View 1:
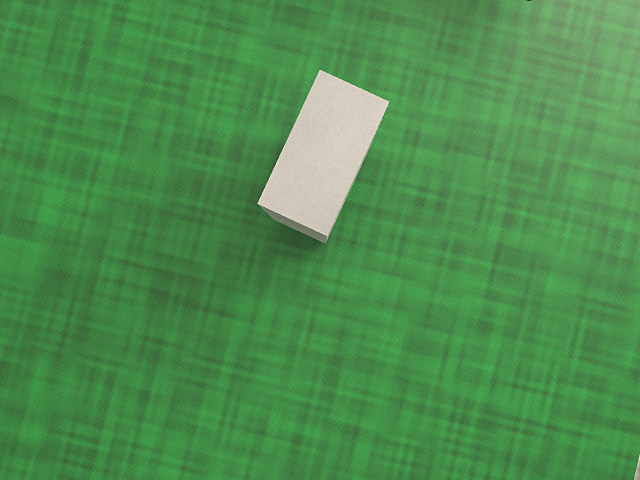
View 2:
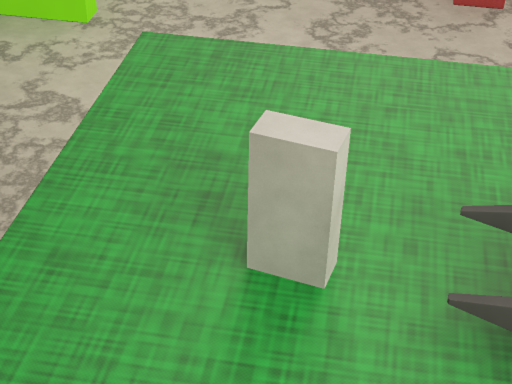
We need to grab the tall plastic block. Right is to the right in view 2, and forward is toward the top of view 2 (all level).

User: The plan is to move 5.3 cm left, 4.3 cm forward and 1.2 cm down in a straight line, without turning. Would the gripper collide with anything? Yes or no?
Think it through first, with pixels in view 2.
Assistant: Path of the gripper's tip: (454, 251) to (366, 224)
Height above the table: 5.8 cm to 4.6 cm
Nothing is in the way.
Answer: No
